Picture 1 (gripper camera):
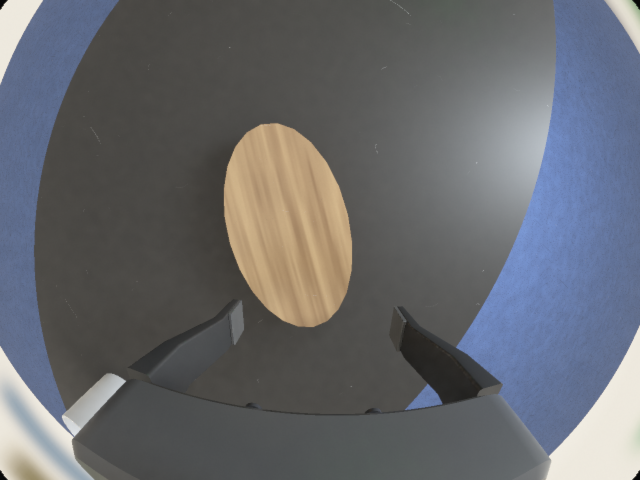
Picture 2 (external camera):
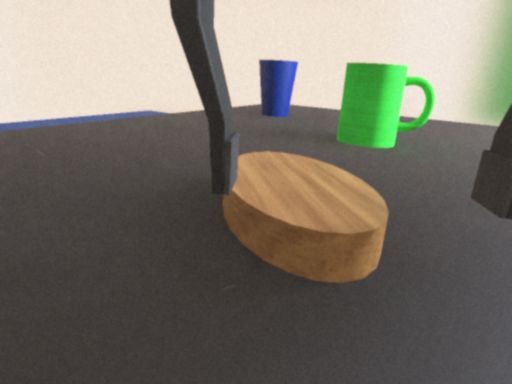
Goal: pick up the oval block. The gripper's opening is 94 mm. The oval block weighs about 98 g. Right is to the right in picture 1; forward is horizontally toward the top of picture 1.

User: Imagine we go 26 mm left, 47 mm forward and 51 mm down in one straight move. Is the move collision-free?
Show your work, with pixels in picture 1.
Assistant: Path of the gripper's tip: (317, 320) to (284, 233)
Height above the table: 31 mm to -19 mm
After 46 mm, a finger hits the table at (362, 278).
Answer: No
